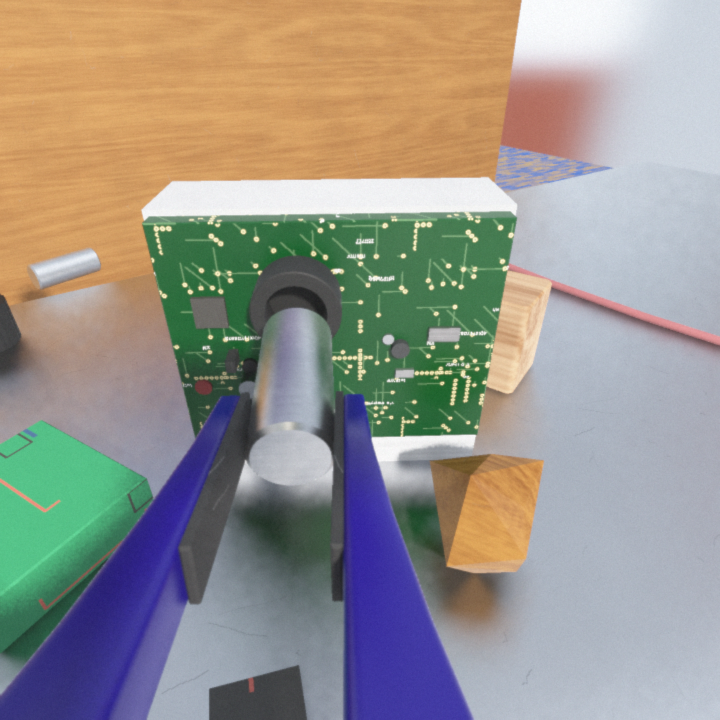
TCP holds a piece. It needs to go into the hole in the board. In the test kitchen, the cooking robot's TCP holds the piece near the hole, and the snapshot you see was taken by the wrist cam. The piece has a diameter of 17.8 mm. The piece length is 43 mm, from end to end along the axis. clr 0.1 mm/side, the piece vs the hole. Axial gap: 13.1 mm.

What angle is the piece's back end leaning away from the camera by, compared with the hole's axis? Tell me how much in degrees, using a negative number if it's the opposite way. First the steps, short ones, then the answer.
If it were straight, the piece would be seen about 31° from end-on
It's seen about 34° from end-on
Its back end leans 34 - 31 = 3° away from the camera, so its tip points toward the camera
So: 3
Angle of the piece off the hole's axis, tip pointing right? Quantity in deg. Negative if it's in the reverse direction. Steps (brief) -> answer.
Tip at (297, 335)
30 mm back along its center line: (293, 413)
If it were straight, that would be at (288, 407)
The difference has a component of 5.1 px right
At about 4.72 px/mm, that's 5.1 / 4.72 = 1.1 mm
Its back end leans asin(1.1 / 30) = 2° that way, so its tip points left
So: -2
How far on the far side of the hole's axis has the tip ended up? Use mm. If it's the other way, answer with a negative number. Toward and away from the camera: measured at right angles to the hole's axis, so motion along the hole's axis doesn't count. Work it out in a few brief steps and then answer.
Tip at (297, 335), hole at (295, 315)
Gap along the axis ≈ 13.1 mm
Pushed straight in, it lands at (300, 311)
Its miss has a component of 3.9 px toward the camera
Scale that way ≈ 3.09 px/mm
Offset = 3.9 / 3.09 = 1.3 mm
So: -1.3
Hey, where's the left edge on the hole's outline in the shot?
(264, 310)
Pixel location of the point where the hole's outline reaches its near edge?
(299, 286)
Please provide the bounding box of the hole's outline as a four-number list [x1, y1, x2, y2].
[264, 286, 327, 341]
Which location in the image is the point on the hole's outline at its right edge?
(327, 319)
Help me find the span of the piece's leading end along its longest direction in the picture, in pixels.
60 px
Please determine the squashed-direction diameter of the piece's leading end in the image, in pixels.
50 px
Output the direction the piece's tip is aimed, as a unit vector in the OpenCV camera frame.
[-0.06, -0.60, 0.80]
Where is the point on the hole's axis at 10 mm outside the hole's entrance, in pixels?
(293, 332)
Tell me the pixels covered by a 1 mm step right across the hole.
3.5
